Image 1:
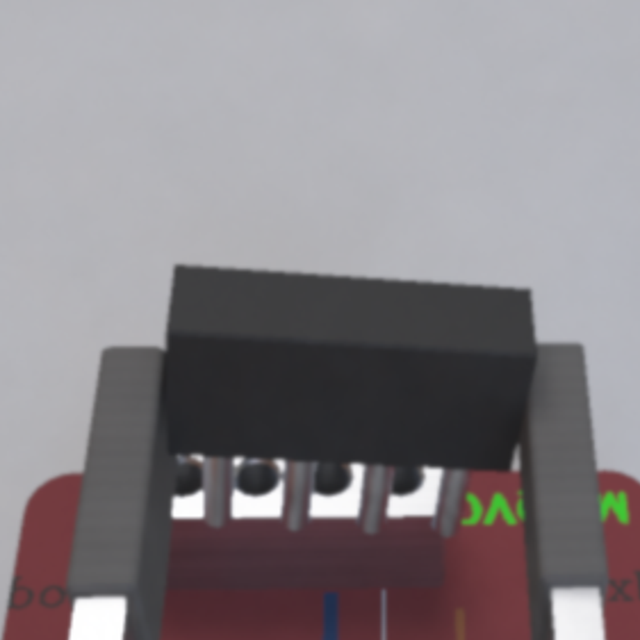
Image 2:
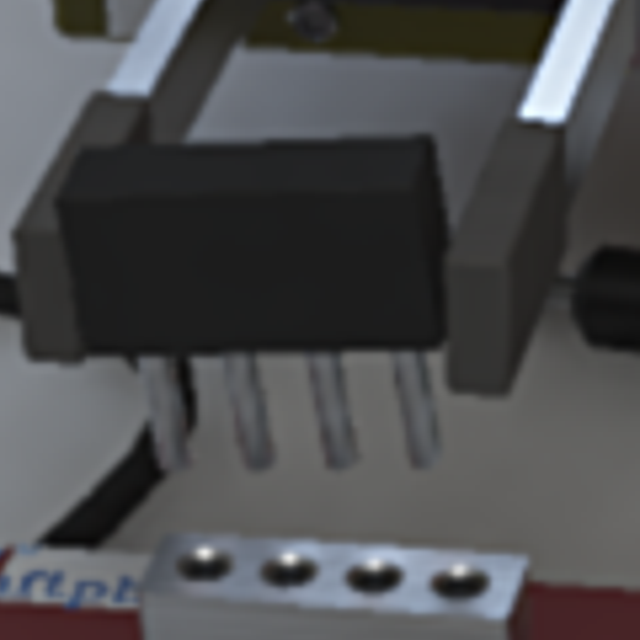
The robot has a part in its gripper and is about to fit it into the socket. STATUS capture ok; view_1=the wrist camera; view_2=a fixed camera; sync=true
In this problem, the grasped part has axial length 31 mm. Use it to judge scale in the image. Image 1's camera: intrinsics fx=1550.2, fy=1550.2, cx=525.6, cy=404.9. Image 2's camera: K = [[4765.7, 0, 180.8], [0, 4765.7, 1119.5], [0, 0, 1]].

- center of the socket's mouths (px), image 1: (292, 476)
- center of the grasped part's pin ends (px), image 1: (333, 520)
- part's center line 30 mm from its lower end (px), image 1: (354, 318)
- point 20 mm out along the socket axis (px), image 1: (283, 362)
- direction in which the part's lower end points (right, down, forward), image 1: [-0.15, 0.67, 0.73]
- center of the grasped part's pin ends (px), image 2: (301, 461)
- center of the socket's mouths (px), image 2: (332, 574)
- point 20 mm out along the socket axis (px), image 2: (318, 381)
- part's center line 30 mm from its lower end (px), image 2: (244, 178)
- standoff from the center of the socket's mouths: 5.8 mm
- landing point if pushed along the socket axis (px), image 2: (305, 516)
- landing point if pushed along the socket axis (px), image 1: (335, 550)

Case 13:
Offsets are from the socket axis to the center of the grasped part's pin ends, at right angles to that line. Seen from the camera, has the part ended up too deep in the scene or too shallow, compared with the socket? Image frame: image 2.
Too deep

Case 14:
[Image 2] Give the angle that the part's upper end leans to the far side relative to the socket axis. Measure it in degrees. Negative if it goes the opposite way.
-2.5

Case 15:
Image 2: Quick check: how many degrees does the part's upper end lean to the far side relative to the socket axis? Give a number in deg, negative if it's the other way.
-2.5

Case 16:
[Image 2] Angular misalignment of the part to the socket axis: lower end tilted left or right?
right

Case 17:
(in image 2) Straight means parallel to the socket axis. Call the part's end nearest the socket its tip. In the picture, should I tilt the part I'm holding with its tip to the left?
Yes

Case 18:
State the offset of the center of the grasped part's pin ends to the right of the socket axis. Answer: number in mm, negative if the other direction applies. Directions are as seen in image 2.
-2.1

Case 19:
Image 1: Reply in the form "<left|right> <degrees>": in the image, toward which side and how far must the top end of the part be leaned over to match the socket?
left 5.4

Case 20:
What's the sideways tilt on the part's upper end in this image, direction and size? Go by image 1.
Right, 5.4°
